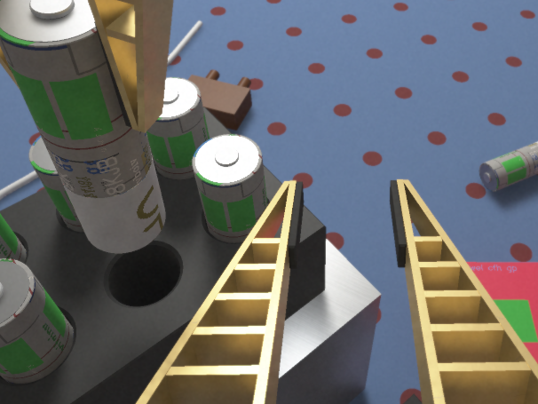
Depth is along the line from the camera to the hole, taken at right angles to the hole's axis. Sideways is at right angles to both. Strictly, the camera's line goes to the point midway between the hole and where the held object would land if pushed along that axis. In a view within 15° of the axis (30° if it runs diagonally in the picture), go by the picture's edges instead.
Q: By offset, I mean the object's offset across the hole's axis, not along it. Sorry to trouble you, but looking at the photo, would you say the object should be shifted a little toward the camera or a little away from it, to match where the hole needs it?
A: away

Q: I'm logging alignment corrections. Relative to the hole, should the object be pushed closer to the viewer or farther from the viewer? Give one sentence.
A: It should be pushed farther from the viewer.

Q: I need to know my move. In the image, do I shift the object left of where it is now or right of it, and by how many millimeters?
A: Left of it, 1.3 mm

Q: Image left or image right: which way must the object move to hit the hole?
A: Image left

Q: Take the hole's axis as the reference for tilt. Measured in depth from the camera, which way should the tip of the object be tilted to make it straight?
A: Toward the camera

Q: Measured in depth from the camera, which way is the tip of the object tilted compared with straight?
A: Away from the camera

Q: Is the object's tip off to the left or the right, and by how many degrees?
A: The left, 2°
